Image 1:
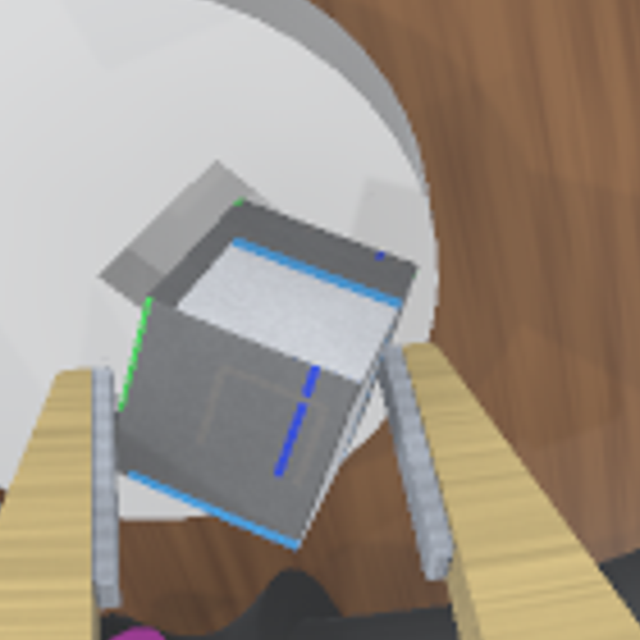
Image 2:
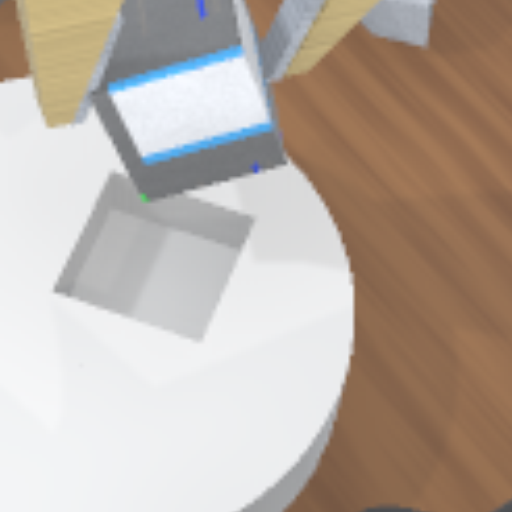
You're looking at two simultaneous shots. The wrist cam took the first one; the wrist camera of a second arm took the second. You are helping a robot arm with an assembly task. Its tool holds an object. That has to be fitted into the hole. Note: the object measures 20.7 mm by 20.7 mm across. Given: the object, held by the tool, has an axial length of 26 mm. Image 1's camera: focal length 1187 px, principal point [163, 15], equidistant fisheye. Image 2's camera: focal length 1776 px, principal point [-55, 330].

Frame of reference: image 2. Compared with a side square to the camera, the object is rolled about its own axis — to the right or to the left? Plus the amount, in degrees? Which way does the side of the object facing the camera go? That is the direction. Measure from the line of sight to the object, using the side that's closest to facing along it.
11° left
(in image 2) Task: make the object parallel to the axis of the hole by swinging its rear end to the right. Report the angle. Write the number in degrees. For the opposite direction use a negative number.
17
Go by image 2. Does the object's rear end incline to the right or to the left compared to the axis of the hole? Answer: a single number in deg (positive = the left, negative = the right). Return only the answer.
17
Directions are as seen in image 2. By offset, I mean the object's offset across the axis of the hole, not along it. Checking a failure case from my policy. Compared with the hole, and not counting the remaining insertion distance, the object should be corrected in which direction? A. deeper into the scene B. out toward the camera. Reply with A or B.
B
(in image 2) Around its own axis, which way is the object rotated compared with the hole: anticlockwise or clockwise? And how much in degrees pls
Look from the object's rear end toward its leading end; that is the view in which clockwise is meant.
28° anticlockwise
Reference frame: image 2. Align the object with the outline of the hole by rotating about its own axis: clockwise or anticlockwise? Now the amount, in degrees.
28° clockwise
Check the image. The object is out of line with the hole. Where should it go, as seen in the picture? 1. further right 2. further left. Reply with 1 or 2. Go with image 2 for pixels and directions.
2
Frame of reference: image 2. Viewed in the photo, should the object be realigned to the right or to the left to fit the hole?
Left
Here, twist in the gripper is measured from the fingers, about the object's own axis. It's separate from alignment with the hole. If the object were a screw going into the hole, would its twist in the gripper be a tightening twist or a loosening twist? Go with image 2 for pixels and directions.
It would be a tightening twist of 17 degrees.
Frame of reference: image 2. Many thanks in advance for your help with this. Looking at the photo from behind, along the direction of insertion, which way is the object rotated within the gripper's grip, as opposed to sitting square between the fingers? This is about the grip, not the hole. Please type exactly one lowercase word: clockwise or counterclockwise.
clockwise
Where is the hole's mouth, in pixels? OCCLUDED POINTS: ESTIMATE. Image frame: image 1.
[225, 274]
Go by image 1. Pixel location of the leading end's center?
[304, 309]
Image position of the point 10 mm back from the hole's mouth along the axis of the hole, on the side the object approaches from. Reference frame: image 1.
[219, 319]
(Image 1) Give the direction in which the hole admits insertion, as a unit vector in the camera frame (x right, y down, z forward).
[0.12, -0.35, 0.93]
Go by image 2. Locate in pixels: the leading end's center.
[206, 128]
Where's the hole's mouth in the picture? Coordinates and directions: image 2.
[154, 254]
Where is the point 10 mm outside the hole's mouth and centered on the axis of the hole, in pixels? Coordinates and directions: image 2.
[156, 218]
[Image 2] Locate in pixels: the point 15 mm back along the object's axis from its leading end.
[178, 66]
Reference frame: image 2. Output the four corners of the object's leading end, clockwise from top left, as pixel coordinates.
[129, 93], [265, 54], [287, 166], [145, 204]
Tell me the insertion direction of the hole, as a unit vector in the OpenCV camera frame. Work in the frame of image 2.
[0.08, 0.49, 0.87]
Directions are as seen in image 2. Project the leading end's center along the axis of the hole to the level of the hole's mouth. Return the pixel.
[200, 197]
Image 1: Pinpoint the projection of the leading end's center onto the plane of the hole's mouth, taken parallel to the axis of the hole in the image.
[306, 227]
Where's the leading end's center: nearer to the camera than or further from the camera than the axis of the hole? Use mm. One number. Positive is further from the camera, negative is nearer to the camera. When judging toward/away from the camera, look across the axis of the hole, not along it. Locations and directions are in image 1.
-8
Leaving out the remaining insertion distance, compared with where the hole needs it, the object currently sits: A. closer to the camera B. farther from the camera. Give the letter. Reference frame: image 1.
A
